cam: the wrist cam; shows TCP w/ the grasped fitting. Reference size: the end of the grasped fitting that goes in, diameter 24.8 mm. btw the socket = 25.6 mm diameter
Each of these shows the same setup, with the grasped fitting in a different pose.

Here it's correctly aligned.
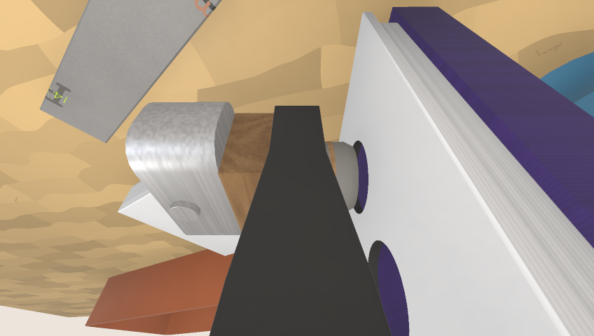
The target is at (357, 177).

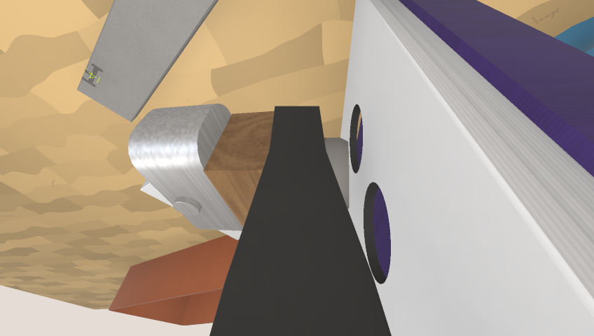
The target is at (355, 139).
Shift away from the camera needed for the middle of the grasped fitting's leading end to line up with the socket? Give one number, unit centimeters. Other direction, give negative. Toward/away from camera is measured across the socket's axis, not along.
+1.08
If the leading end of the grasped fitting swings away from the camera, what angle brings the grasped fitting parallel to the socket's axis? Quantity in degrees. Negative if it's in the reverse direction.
+8
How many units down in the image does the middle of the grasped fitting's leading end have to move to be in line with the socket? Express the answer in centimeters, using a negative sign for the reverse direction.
-1.24
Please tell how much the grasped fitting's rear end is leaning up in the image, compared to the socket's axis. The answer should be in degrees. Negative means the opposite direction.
-1
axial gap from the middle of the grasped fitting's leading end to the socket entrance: 0.42 cm

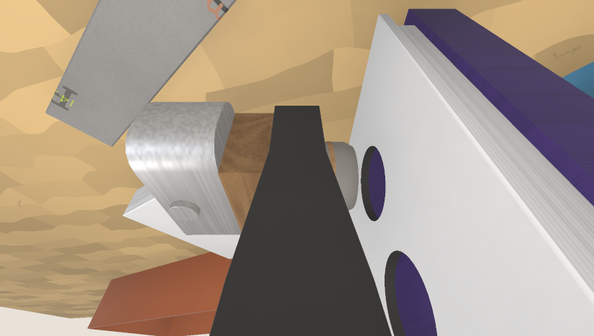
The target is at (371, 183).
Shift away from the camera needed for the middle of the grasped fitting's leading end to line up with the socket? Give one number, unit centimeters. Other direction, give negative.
-0.18
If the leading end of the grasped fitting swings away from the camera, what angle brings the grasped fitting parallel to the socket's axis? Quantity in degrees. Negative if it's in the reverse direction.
0
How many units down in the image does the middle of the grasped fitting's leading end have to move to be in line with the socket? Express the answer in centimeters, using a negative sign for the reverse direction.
+0.21
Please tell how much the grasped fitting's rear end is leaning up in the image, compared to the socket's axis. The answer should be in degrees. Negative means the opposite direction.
0
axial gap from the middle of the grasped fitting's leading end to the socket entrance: 0.68 cm

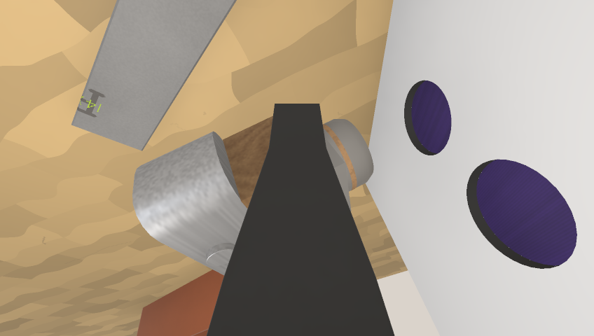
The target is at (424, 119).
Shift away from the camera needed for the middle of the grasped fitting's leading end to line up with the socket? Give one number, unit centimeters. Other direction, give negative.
-0.25
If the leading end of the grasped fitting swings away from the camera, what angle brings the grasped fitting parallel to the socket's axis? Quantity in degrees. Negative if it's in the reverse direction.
-3
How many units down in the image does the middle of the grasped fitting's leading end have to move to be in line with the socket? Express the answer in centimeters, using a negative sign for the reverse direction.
-0.47
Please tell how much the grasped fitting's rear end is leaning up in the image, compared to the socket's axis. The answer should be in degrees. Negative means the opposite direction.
-14
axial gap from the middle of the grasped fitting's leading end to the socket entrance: 2.48 cm

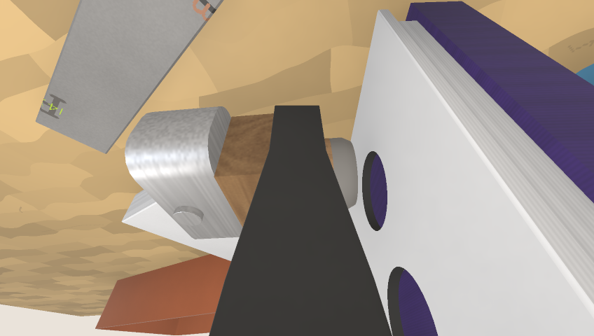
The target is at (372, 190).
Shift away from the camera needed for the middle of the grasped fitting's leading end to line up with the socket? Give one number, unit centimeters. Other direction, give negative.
-0.42
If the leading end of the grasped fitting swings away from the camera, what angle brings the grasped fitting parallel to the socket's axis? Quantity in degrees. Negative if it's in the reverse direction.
+3
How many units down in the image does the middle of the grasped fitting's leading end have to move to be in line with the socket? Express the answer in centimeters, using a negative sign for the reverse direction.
+0.59
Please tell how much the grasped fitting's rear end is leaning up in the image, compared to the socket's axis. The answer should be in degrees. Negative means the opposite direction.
-2
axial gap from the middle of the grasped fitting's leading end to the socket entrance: 0.58 cm

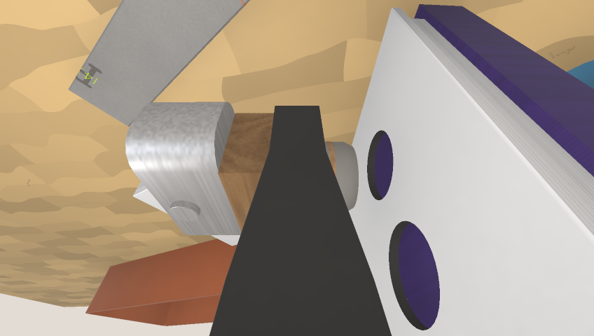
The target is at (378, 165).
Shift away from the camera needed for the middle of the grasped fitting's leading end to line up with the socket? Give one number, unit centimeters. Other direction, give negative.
+0.36
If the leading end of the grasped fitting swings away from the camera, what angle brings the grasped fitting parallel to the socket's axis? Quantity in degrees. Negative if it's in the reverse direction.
+1
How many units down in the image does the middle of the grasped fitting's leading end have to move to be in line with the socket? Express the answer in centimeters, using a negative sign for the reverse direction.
-0.45
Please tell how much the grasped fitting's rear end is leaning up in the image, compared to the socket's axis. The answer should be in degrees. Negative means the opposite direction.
-2
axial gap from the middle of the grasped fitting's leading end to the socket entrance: 1.11 cm

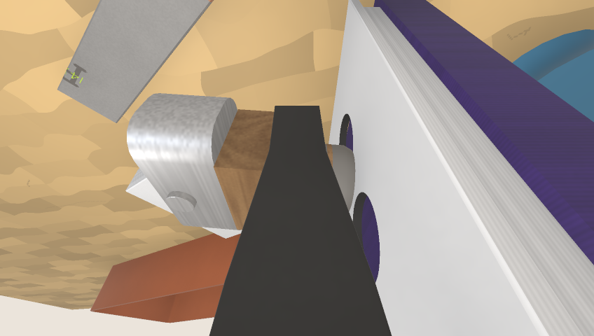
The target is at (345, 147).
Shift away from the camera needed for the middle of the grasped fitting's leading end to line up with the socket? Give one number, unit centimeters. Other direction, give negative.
+1.02
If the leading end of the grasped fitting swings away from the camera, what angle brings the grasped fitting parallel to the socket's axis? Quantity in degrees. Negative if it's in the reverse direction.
+2
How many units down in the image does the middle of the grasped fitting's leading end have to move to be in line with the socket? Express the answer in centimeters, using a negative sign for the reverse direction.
-1.27
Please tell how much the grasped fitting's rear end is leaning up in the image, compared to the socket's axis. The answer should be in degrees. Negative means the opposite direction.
+4
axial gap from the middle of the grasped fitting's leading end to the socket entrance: 0.11 cm

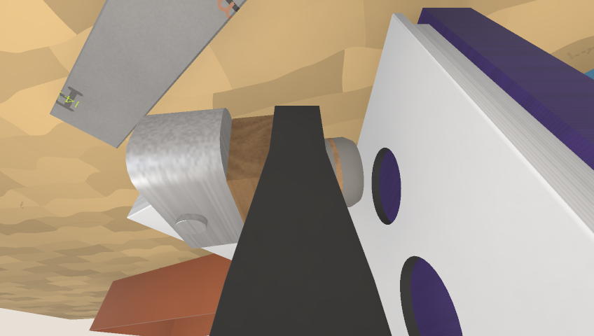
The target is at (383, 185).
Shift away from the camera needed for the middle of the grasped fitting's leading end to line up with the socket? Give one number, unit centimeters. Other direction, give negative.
-0.45
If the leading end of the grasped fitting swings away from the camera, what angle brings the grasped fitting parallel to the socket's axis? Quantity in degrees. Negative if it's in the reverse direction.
-3
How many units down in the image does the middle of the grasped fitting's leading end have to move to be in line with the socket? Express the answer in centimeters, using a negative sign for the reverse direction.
+0.51
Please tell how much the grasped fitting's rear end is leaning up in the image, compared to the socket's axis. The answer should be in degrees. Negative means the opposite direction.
-6
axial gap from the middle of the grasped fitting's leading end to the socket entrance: 0.94 cm
